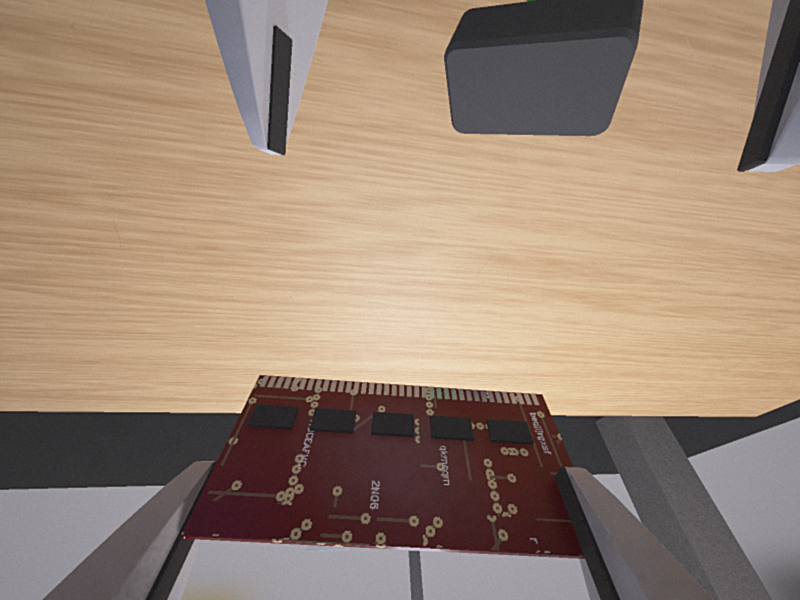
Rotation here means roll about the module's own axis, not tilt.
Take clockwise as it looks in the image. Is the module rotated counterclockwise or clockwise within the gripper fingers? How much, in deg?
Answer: Clockwise, 4 degrees
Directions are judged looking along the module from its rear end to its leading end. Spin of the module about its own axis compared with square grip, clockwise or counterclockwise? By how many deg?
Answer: Clockwise, 4 degrees
